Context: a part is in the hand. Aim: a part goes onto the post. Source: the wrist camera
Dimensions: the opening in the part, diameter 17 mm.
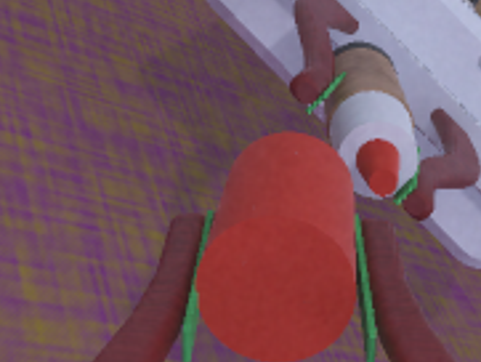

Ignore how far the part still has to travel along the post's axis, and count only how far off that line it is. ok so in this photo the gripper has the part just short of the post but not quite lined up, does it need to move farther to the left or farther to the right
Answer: farther to the right
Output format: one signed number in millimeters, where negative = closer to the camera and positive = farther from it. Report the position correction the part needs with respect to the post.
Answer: 2.3
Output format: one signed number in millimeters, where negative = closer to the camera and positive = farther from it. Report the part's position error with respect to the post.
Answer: -2.3
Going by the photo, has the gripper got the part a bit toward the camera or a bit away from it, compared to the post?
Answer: A bit toward the camera, 2.3 mm.
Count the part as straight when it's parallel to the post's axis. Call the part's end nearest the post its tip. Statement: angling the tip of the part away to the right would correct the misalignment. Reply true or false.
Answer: false
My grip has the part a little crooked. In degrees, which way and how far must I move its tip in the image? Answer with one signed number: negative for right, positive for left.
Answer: 3°
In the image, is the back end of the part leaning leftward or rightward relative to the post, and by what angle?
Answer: Leftward, 3°
